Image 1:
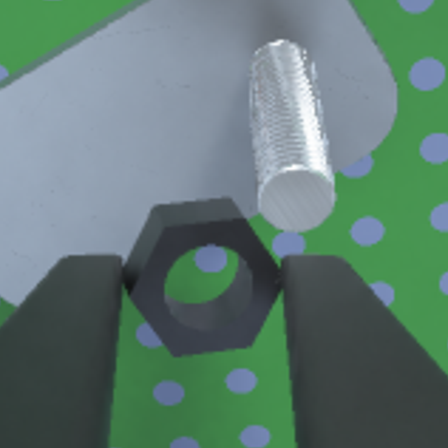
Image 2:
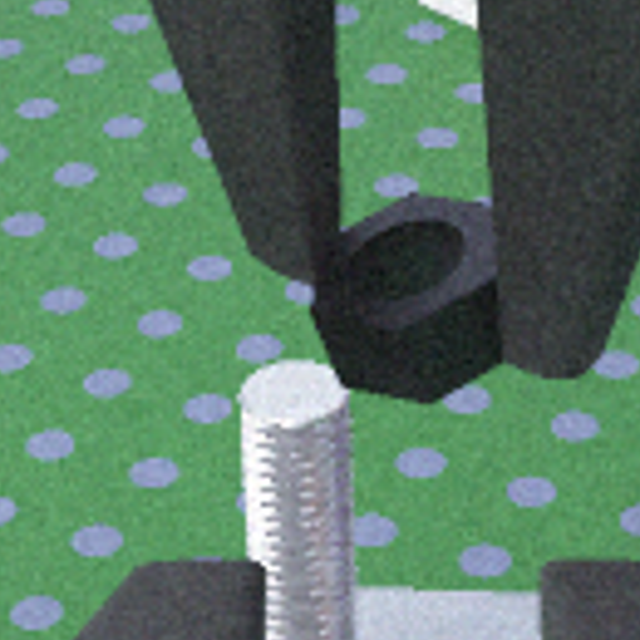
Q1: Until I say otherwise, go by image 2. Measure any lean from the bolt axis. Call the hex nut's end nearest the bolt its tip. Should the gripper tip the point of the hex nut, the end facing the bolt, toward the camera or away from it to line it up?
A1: Toward the camera
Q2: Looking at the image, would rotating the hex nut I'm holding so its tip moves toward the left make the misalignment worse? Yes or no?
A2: No
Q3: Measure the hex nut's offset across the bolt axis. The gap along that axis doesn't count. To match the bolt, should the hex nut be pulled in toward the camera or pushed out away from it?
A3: Pushed out
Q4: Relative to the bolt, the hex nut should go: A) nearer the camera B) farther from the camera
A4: B
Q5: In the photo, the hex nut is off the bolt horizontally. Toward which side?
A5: The right side
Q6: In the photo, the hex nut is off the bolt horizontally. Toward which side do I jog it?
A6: The left side
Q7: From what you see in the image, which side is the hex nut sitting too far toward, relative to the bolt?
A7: The right
